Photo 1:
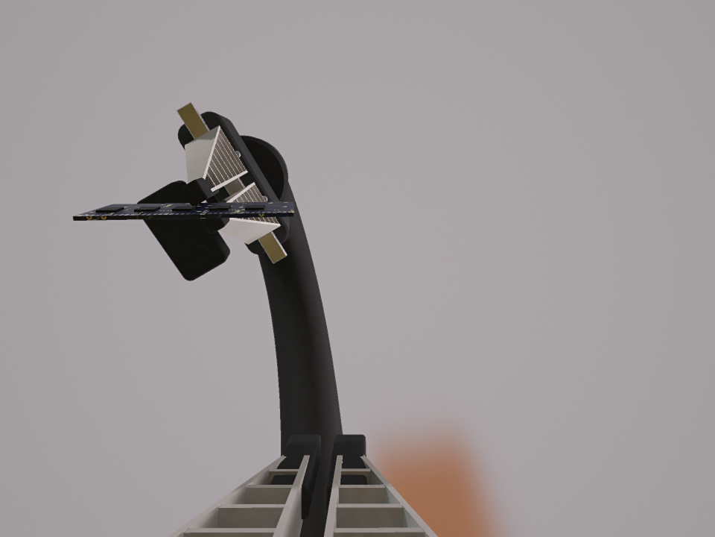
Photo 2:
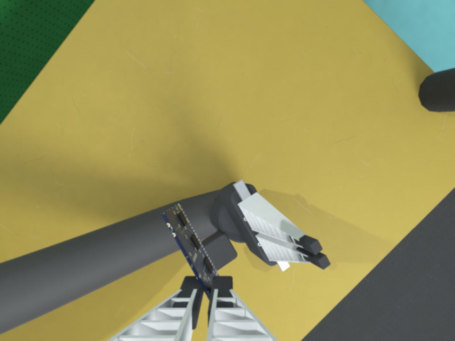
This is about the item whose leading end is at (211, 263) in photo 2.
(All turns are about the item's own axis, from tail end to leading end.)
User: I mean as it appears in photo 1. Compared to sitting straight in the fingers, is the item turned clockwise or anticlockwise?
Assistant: clockwise
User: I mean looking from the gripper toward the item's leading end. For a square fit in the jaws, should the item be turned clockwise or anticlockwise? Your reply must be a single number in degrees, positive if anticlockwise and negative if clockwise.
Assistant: -29
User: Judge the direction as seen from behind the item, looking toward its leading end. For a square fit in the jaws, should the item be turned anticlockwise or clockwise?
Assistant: clockwise
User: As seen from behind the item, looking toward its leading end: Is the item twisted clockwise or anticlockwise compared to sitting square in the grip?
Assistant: anticlockwise
